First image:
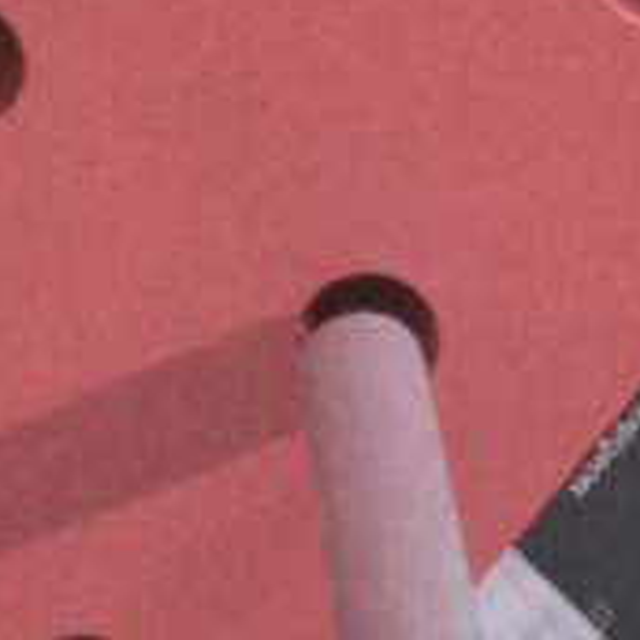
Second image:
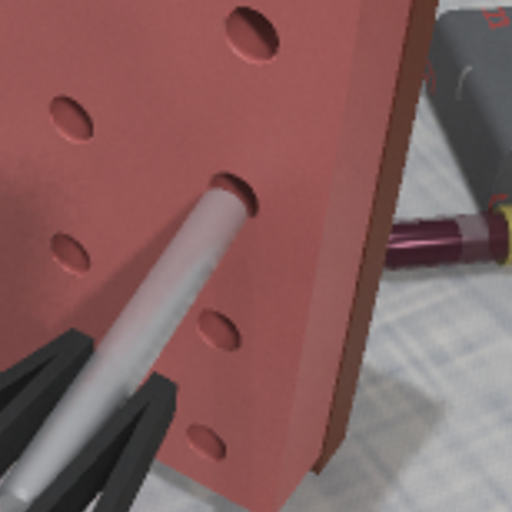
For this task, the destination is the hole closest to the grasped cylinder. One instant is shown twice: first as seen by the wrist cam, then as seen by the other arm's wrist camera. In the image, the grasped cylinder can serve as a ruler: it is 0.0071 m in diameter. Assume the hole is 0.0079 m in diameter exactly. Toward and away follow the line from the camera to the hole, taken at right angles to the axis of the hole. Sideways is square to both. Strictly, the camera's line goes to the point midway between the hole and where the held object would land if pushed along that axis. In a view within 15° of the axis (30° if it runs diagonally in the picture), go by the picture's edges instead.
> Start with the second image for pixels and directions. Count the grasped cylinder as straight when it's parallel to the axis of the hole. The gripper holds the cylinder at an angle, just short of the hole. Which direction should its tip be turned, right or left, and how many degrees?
Right, 6.4 degrees

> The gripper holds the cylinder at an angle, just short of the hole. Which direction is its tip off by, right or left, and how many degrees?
Left, 6.4 degrees

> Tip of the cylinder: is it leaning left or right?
Left.

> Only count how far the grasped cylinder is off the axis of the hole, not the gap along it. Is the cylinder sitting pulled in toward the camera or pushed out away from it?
Pushed out away from the camera, 0.6 mm.
